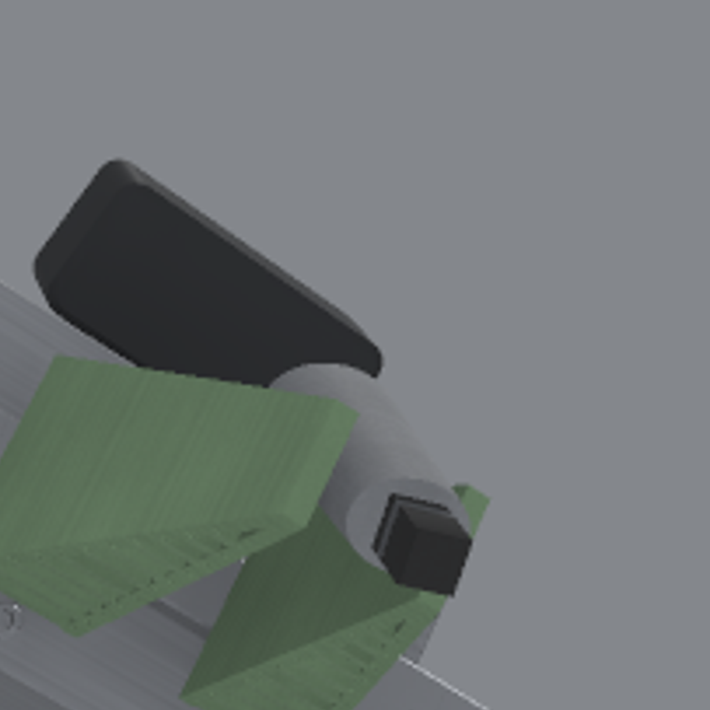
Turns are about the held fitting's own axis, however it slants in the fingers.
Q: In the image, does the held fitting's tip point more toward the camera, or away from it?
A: Toward
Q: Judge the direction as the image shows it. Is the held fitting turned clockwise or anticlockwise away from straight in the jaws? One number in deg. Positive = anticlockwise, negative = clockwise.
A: 17
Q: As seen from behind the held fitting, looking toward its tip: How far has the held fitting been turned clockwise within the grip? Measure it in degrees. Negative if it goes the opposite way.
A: 17
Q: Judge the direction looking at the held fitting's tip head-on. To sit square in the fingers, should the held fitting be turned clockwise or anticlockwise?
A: Clockwise
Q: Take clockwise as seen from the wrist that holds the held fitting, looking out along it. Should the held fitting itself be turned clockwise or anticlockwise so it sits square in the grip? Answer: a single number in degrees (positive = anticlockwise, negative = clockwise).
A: 17
